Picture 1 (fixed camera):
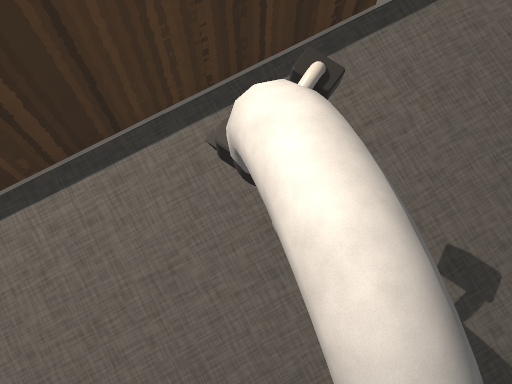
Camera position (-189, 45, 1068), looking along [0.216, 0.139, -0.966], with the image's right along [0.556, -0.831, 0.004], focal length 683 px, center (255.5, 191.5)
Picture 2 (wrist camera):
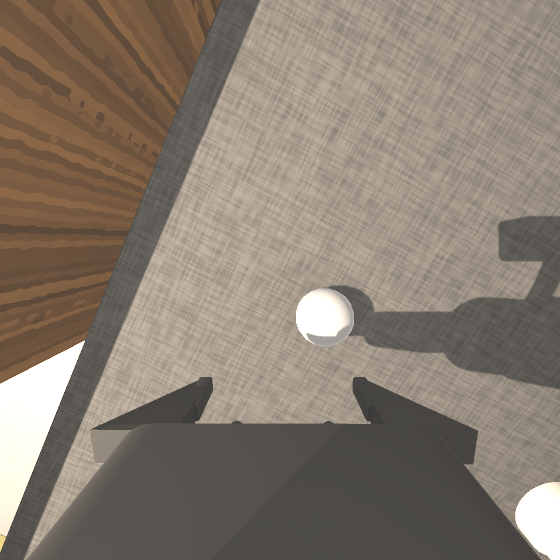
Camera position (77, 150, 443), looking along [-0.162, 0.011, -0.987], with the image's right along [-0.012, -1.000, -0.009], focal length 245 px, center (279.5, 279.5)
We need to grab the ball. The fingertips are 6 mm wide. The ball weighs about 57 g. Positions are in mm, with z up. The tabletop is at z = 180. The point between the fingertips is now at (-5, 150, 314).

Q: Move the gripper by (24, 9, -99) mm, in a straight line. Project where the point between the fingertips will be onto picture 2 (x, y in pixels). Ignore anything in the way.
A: (272, 301)

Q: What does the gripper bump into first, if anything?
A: The ball

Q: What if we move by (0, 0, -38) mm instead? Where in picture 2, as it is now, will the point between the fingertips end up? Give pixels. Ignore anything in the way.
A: (282, 354)

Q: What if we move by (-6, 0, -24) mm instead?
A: (282, 371)

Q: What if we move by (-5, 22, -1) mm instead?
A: (244, 391)
